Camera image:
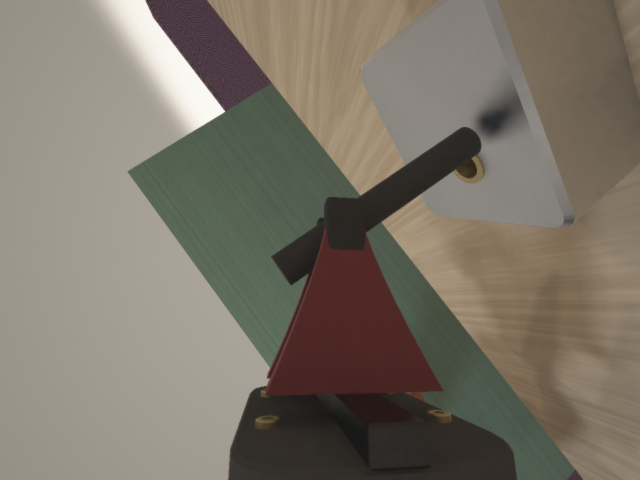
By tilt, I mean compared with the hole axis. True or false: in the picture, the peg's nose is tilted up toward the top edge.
False

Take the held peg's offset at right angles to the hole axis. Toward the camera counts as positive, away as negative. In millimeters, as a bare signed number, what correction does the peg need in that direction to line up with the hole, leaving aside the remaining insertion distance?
-14.3

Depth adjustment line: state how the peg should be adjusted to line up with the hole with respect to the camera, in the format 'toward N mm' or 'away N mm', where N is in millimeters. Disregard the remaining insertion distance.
away 14.3 mm

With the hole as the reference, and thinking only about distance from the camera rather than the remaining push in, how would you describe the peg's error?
Closer to the camera than the target

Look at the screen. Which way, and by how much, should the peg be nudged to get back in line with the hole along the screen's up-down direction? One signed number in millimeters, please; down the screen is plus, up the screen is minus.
+5.9 mm
